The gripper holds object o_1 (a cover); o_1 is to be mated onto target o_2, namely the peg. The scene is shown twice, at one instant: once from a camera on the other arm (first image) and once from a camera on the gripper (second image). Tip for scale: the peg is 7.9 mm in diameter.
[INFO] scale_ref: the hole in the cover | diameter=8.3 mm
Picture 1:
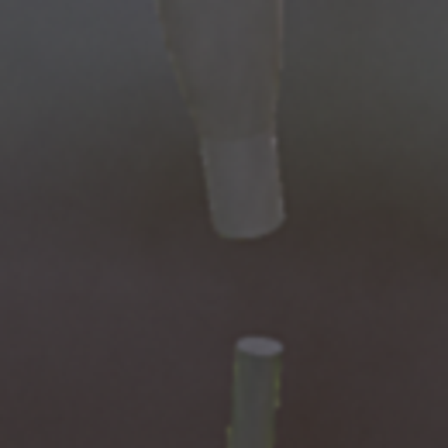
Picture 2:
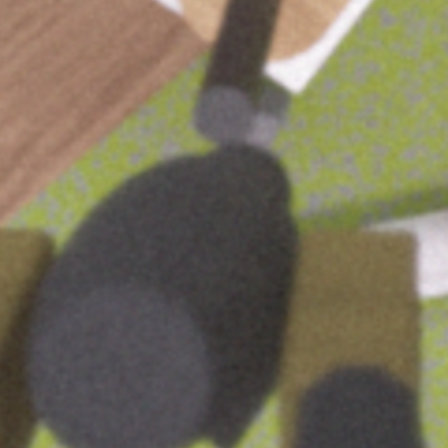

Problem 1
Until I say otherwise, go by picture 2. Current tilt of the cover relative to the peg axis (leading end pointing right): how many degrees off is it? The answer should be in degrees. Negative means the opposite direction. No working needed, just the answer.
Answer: 4
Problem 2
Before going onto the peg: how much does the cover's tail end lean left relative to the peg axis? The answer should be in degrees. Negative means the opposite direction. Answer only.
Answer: 4
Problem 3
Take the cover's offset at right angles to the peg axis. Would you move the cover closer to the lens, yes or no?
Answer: No
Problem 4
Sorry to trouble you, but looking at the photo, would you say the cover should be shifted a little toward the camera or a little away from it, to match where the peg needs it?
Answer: away
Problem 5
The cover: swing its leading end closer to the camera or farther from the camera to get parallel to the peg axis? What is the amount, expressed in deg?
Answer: 18° closer
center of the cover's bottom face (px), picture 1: [248, 221]
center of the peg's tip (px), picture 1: [259, 345]
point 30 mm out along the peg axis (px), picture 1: [274, 178]
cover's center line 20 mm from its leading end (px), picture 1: [234, 114]
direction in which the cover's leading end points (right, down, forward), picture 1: [0.13, 0.86, 0.50]
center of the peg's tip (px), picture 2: [223, 116]
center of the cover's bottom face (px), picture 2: [239, 195]
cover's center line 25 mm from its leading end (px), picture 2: [214, 233]
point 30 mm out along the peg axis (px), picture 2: [192, 233]
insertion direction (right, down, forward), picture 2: [0.03, -0.28, 0.96]
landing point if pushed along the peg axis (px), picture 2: [257, 114]
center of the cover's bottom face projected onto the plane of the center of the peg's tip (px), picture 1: [238, 339]
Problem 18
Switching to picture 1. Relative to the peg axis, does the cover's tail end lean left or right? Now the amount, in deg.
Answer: 11° left
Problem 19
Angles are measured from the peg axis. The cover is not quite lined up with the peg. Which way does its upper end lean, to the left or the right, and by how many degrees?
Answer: To the left, 11°
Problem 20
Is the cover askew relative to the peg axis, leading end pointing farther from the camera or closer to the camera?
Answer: farther
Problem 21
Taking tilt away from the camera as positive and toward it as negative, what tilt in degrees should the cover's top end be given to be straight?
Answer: +15°
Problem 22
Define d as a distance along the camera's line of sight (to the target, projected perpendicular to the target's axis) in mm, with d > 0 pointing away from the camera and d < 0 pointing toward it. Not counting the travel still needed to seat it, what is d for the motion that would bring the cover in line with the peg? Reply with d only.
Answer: -2
